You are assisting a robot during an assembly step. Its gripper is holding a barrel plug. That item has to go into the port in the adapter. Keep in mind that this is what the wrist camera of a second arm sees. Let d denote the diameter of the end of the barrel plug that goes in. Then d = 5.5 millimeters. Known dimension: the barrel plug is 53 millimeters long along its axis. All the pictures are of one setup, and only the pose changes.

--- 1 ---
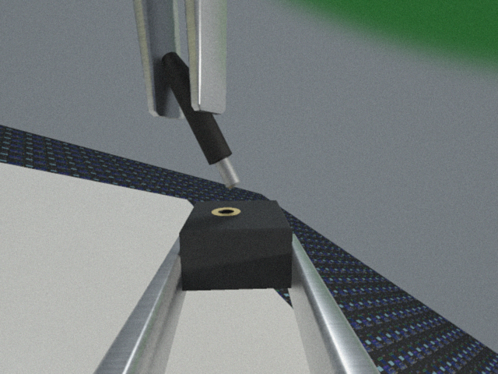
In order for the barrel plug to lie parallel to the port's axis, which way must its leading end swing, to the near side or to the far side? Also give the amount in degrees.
far side, 15°
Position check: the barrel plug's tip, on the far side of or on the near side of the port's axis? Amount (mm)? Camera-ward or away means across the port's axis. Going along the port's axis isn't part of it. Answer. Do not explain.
far side, 0.5 mm
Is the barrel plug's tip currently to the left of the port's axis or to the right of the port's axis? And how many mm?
right, 3.2 mm
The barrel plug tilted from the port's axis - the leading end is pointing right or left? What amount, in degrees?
right, 25°
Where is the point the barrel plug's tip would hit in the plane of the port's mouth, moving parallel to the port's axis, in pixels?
[235, 211]
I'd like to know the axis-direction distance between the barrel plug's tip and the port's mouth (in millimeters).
9.1 mm

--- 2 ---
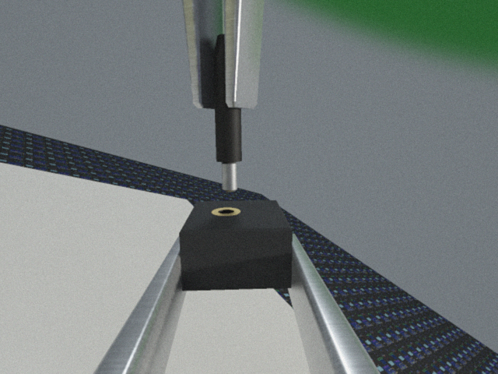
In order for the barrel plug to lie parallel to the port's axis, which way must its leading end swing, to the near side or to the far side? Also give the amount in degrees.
0°
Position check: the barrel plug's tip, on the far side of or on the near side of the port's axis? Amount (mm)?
far side, 3.0 mm
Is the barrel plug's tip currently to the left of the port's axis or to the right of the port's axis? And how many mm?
right, 1.5 mm
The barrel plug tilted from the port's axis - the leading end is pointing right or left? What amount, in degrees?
0°
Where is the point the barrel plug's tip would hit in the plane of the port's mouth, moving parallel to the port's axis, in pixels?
[230, 209]
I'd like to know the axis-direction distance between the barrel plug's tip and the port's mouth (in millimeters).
7.0 mm

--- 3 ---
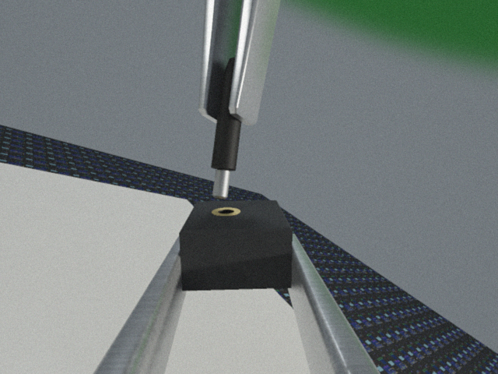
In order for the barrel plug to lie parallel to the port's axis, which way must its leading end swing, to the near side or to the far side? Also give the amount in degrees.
far side, 15°
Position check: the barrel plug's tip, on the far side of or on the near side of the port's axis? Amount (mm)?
far side, 2.8 mm
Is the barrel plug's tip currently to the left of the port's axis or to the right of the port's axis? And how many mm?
left, 2.2 mm
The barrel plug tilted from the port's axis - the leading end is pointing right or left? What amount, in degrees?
left, 9°
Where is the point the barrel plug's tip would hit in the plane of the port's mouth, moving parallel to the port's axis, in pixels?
[220, 209]
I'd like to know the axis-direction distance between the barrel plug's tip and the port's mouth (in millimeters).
4.3 mm

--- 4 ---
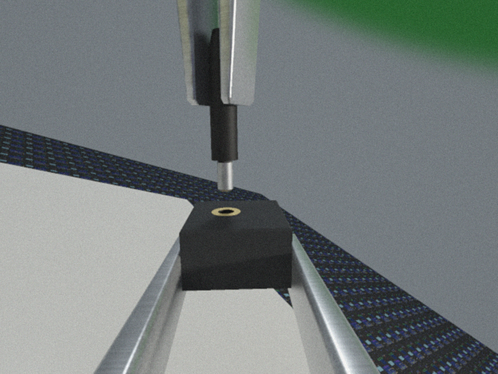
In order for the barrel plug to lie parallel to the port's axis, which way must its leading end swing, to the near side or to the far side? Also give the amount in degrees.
0°
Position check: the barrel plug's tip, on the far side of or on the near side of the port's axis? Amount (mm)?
0.0 mm
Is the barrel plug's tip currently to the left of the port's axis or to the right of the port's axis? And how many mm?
0.0 mm
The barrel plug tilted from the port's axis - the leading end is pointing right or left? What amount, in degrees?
0°
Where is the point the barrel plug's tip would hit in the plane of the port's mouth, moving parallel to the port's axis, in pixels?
[226, 211]
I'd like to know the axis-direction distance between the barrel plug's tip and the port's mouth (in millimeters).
7.8 mm

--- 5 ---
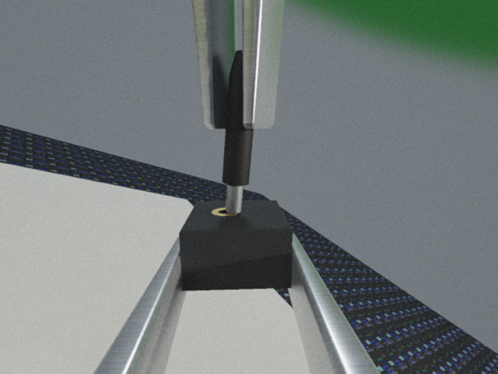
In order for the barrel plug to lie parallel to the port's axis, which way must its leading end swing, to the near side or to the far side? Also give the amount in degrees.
near side, 3°
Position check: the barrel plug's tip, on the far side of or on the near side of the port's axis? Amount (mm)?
near side, 2.7 mm
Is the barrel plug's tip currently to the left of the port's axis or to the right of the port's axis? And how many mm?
right, 2.5 mm
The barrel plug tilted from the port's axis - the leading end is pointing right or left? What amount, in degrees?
left, 5°
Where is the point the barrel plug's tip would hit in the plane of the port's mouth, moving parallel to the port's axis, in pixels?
[233, 213]
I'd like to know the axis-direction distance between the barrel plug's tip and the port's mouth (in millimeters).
0.4 mm

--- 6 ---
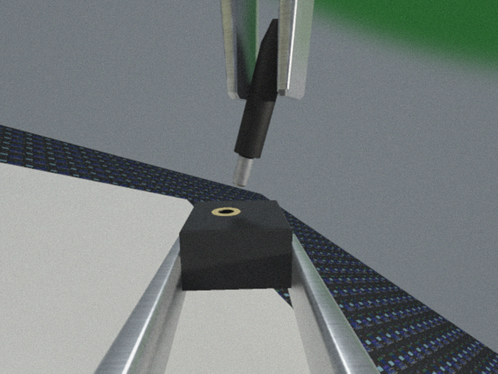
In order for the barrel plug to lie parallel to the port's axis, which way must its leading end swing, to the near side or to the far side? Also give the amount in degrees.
near side, 4°
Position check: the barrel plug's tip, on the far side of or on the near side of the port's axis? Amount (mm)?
near side, 2.5 mm
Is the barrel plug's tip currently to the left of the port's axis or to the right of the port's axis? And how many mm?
right, 4.8 mm
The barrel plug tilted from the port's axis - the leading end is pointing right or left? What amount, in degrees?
left, 15°
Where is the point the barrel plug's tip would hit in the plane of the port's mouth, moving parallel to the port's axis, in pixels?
[239, 213]
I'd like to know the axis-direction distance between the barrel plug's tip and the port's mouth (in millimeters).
10.2 mm

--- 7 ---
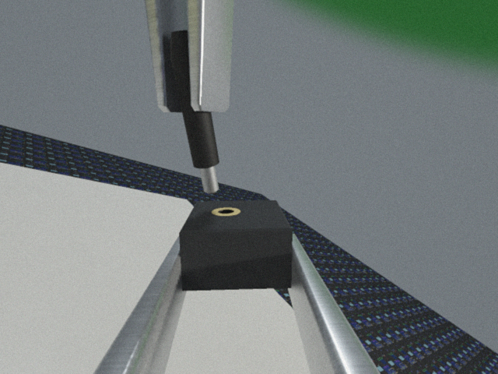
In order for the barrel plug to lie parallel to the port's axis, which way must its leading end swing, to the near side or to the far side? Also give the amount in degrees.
near side, 13°
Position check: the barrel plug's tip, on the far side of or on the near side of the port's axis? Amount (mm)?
far side, 3.9 mm
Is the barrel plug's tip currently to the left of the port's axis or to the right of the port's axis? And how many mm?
left, 5.0 mm
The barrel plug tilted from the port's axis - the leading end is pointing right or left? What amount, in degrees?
right, 8°
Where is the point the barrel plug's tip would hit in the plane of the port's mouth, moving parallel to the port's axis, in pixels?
[212, 209]
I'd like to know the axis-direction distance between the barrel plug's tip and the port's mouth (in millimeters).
6.8 mm

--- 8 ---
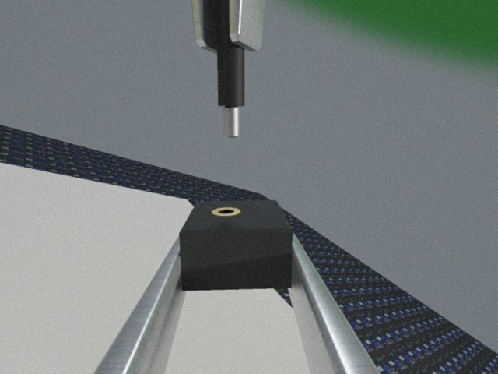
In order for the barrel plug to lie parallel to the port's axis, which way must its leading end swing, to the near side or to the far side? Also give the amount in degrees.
near side, 1°
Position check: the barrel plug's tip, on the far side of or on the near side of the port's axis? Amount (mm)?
far side, 3.4 mm
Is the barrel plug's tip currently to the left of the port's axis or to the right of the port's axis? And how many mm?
right, 2.6 mm
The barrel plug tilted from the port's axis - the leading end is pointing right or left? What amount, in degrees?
left, 1°
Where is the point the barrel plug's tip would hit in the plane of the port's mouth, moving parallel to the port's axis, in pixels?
[233, 208]
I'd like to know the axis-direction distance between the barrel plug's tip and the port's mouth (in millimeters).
26.2 mm
